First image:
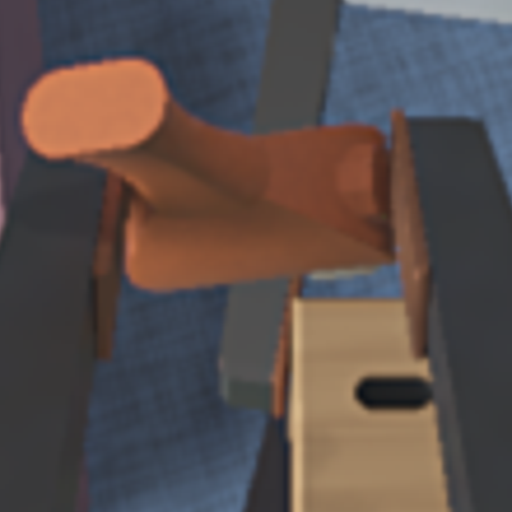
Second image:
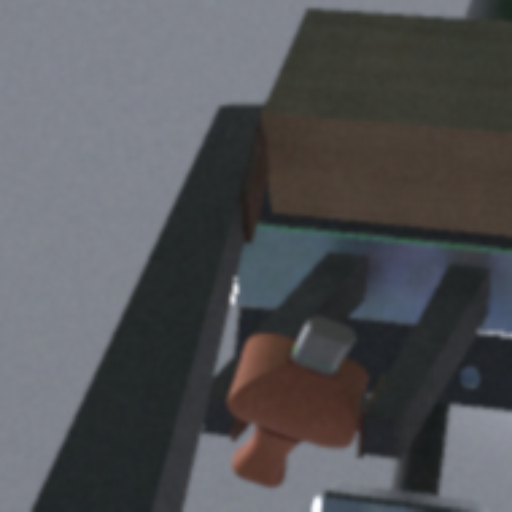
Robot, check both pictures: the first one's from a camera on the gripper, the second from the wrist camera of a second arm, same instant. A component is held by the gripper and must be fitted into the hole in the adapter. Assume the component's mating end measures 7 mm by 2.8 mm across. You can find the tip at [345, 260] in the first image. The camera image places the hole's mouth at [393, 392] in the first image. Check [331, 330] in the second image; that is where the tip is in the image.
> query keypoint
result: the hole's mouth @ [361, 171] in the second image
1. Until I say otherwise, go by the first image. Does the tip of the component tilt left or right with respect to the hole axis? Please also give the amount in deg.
right, 19°

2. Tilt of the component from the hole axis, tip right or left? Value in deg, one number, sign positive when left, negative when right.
-19

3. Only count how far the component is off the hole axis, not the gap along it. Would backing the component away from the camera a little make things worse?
Yes

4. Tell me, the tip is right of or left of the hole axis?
left

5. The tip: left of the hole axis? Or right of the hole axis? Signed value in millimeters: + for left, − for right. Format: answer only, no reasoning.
5.6

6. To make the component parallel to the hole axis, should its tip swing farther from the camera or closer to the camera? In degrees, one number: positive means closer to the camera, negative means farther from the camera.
14

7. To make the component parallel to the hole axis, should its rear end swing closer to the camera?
no
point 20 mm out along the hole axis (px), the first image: [406, 315]
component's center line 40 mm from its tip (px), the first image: [150, 141]
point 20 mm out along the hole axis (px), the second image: [368, 283]
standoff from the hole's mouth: 28.2 mm
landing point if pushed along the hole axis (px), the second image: [318, 176]
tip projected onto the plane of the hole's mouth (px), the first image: [335, 375]

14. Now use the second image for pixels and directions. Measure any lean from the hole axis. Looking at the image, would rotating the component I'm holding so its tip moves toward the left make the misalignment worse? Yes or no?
No

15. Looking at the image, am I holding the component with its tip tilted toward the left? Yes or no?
No
